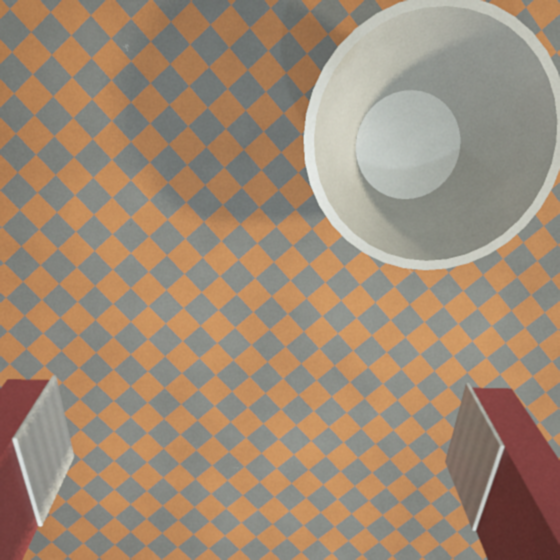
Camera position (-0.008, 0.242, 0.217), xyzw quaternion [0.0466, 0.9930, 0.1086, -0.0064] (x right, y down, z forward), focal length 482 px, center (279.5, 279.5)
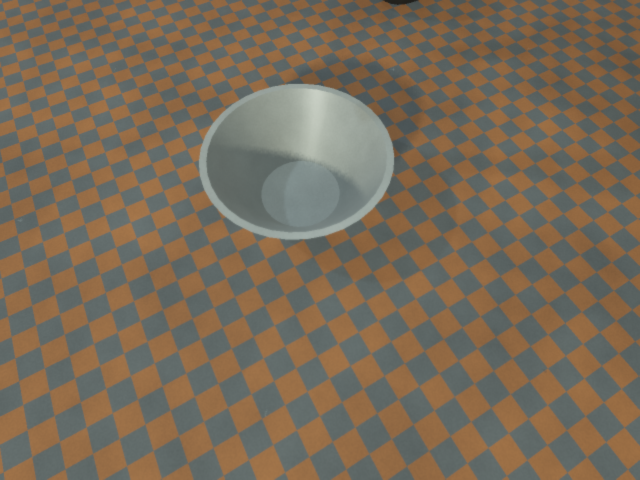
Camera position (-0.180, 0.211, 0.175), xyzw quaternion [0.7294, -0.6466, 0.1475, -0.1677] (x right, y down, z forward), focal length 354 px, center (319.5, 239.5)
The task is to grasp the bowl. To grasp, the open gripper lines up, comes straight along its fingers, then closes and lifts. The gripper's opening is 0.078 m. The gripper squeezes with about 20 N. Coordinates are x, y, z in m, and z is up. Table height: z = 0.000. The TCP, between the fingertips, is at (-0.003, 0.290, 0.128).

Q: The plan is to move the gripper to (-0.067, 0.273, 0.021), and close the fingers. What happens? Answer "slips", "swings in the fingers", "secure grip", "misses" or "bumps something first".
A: slips

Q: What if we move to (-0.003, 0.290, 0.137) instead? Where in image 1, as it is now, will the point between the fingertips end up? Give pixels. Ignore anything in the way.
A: (261, 444)

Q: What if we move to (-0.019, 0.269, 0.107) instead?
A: (325, 288)

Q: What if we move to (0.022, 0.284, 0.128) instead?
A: (136, 406)

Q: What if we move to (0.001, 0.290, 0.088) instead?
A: (250, 351)

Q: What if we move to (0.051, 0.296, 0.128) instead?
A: (3, 470)

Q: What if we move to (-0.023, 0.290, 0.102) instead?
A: (343, 361)

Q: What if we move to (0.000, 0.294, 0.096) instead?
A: (256, 375)
